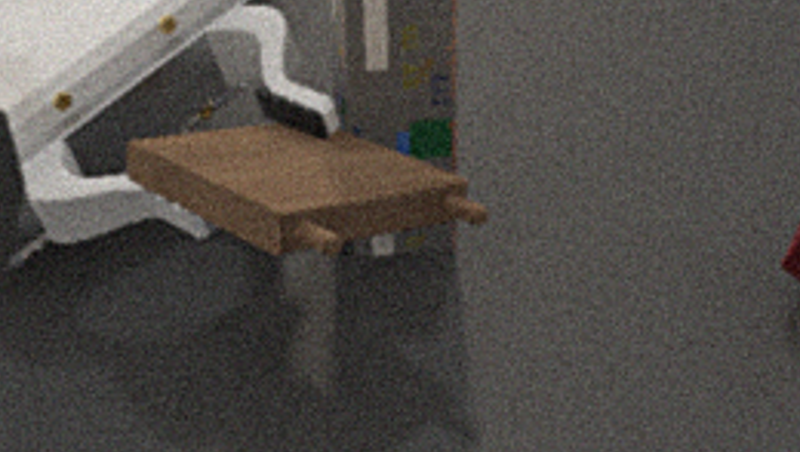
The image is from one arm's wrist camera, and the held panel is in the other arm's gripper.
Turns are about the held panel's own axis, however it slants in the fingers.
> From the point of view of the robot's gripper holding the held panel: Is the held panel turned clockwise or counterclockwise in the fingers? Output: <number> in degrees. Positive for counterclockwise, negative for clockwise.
30

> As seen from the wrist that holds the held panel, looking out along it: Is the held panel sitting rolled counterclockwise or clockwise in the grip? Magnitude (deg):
30 degrees counterclockwise
